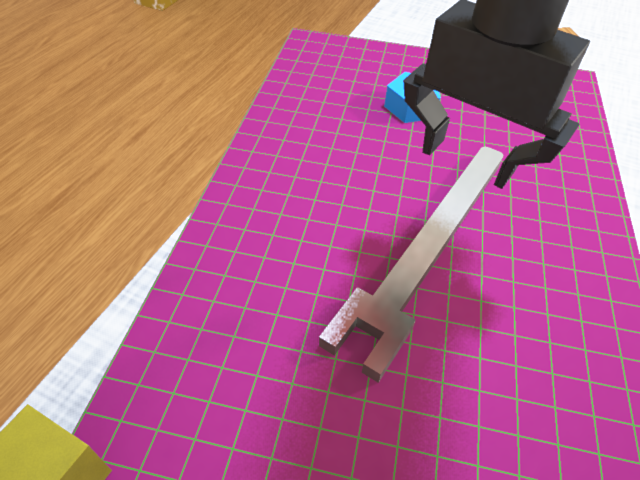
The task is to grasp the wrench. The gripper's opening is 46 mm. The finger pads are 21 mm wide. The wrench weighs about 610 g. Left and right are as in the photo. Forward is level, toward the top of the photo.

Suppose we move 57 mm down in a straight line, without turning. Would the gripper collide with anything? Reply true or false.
false
